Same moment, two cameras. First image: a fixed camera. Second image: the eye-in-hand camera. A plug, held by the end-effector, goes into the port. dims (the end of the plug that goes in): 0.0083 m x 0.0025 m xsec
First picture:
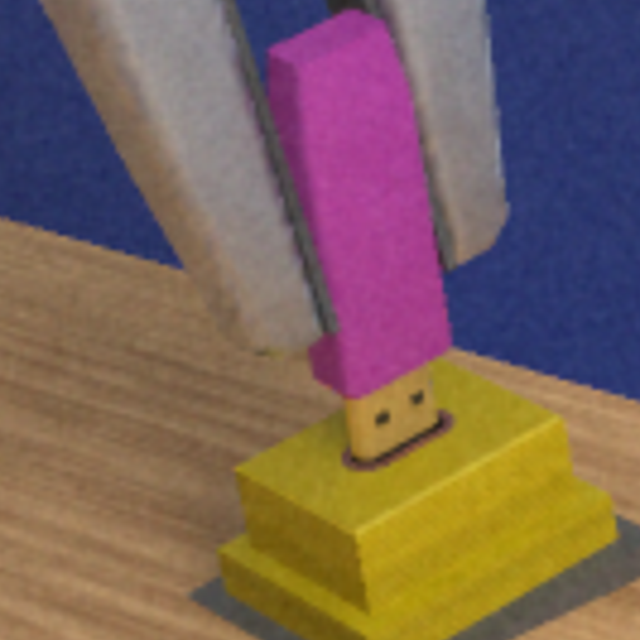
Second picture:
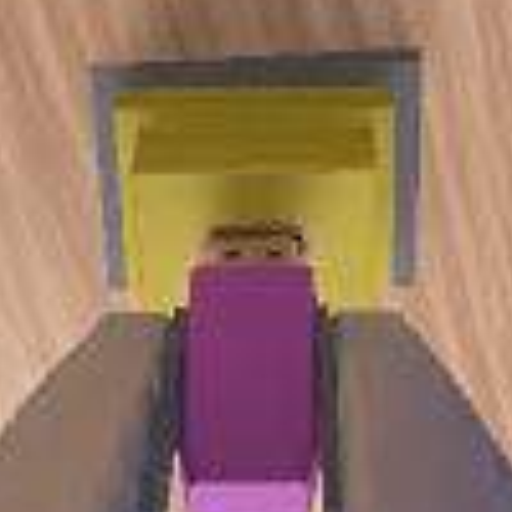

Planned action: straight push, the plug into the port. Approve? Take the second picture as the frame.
Yes. It's lined up and straight, so slide it straight in.

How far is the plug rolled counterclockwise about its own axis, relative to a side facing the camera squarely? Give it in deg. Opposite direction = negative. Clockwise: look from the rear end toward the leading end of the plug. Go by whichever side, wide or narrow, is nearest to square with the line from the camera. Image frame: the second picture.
+3
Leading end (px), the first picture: [395, 438]
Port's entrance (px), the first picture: [398, 439]
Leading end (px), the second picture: [254, 247]
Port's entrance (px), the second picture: [256, 246]
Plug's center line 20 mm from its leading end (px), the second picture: [251, 376]
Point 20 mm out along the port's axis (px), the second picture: [252, 375]
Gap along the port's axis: 0.2 mm
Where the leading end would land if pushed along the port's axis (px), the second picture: [254, 246]
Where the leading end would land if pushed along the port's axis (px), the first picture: [396, 440]

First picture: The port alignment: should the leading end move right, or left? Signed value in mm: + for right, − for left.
+0.2
